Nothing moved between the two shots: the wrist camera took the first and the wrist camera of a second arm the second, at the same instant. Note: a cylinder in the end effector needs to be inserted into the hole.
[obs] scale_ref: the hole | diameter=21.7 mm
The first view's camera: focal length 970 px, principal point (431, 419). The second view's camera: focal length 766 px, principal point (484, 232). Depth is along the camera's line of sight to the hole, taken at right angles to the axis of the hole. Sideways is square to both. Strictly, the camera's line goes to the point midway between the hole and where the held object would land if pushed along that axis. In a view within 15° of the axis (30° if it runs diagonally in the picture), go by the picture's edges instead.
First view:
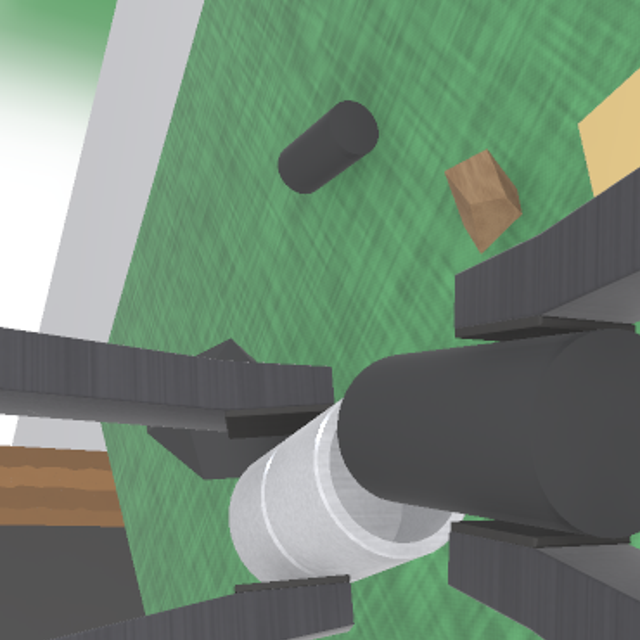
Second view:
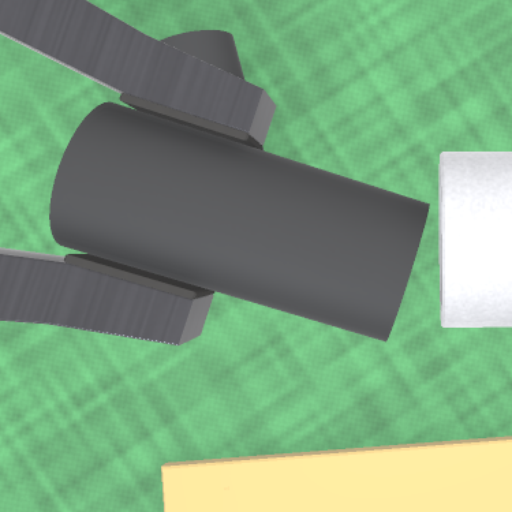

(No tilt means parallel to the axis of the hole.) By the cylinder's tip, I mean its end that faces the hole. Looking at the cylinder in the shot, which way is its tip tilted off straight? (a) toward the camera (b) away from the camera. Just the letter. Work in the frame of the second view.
b
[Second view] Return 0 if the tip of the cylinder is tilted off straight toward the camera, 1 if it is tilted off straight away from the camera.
1
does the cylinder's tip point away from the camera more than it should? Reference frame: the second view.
yes
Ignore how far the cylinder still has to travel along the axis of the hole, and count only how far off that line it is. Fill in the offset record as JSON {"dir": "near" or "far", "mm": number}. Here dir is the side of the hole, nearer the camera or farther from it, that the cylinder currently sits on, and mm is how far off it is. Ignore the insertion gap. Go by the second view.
{"dir": "near", "mm": 1}
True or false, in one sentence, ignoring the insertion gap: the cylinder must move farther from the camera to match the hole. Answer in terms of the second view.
True, it must move farther from the camera.
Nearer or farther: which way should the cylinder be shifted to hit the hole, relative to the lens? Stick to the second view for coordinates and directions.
Farther
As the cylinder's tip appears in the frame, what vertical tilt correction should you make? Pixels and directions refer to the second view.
Tip tilted up
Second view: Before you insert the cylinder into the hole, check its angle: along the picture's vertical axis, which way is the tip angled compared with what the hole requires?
Down
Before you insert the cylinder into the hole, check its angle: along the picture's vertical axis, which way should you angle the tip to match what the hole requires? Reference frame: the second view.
Up
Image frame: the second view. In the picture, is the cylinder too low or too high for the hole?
It's too low in the picture.
